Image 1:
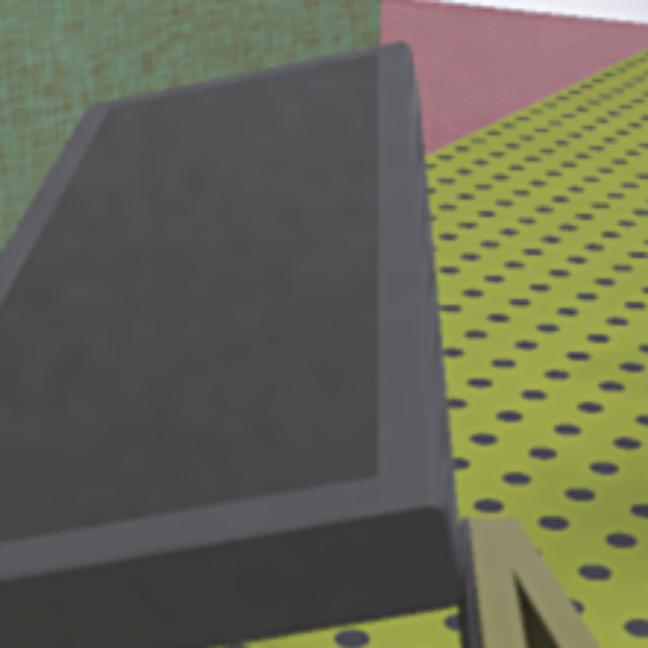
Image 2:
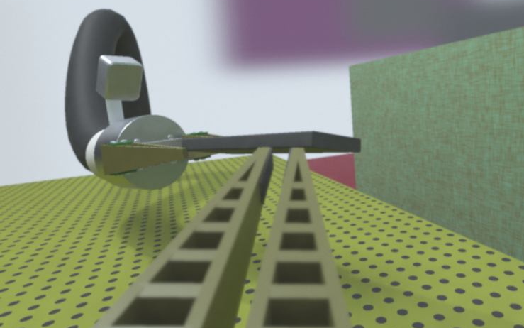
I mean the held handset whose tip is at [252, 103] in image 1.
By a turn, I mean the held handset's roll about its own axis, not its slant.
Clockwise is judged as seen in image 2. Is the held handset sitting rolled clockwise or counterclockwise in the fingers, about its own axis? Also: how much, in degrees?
Clockwise, 12 deg
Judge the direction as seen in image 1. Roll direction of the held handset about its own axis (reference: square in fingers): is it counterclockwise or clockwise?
Counterclockwise
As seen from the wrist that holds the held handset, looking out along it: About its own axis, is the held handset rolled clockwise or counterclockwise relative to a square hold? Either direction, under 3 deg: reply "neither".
Counterclockwise
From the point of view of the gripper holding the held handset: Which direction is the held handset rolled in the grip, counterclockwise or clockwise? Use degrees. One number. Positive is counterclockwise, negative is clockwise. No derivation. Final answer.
12
